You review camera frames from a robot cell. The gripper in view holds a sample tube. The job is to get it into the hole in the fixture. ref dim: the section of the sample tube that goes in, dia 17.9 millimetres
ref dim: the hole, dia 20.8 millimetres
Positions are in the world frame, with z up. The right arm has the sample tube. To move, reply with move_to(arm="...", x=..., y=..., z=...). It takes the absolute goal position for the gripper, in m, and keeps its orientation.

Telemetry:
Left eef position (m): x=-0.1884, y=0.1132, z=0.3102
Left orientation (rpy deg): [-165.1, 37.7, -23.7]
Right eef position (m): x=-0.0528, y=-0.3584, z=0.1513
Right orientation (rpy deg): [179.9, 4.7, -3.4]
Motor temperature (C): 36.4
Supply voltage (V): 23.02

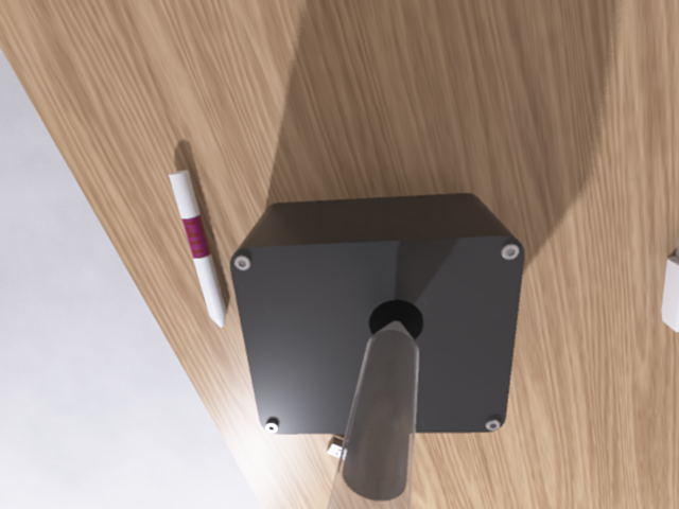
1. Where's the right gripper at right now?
x=-0.0528, y=-0.3584, z=0.1513

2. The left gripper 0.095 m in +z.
move_to(arm="left", x=-0.1884, y=0.1132, z=0.4052)

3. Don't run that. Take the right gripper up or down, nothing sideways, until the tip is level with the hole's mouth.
move_to(arm="right", x=-0.0528, y=-0.3584, z=0.1493)
